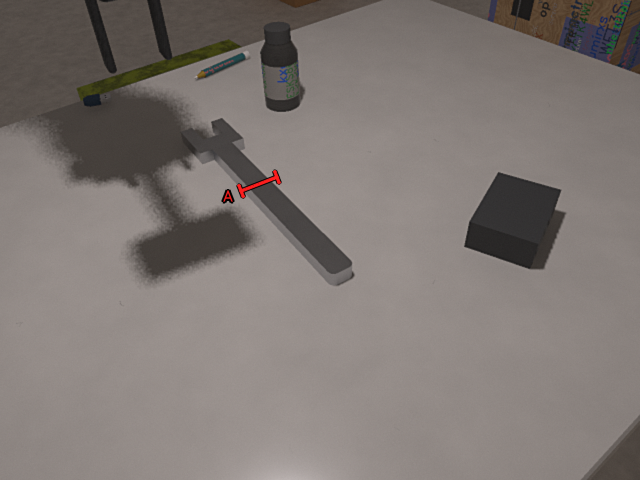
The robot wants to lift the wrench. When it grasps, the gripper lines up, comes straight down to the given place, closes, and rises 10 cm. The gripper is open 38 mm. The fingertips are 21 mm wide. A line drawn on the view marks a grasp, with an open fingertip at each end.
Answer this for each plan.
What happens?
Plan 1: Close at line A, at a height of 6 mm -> It's held firmly, and lifts cleanly.
